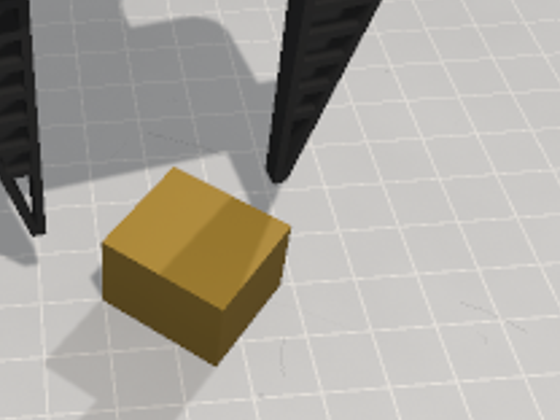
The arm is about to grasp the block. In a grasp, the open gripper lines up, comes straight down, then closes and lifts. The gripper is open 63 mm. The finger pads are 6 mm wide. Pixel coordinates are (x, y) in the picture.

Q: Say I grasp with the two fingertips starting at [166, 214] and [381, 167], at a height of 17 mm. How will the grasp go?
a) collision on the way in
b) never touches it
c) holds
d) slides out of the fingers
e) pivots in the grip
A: a
